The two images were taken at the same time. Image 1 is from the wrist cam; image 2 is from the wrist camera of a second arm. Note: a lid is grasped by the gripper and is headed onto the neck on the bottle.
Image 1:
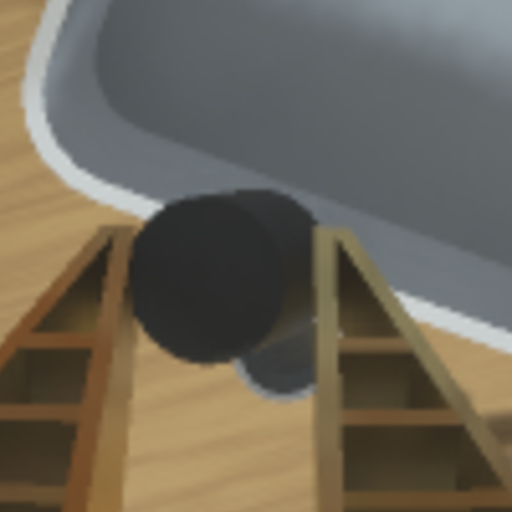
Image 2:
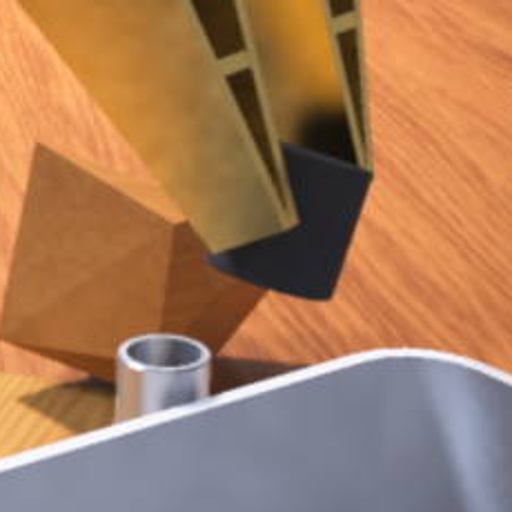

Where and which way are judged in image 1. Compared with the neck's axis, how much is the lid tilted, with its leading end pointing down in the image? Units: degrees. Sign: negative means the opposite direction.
+7
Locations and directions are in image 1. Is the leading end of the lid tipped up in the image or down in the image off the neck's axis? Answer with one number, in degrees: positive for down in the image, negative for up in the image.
+7
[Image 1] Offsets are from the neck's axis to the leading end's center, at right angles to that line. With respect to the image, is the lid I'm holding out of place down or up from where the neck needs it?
up
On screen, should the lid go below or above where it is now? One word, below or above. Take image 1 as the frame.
below
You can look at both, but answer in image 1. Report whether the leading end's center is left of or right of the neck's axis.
left
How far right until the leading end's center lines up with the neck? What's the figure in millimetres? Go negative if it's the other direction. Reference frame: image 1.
+3
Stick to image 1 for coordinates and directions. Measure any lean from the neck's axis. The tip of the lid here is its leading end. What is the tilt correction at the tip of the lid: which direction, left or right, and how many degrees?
Left, 17°
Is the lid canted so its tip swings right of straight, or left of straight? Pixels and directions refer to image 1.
Right
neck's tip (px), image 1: (284, 352)
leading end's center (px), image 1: (258, 265)
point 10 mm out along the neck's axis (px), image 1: (282, 376)
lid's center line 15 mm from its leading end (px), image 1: (212, 278)
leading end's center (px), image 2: (268, 280)
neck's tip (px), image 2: (164, 352)
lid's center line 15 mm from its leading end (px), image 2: (303, 172)
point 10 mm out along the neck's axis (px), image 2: (167, 285)
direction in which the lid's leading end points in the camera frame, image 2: [-0.29, 0.92, 0.25]
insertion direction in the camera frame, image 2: [-0.04, 0.89, 0.45]
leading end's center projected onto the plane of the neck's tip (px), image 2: (262, 369)
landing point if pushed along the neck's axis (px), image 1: (262, 241)
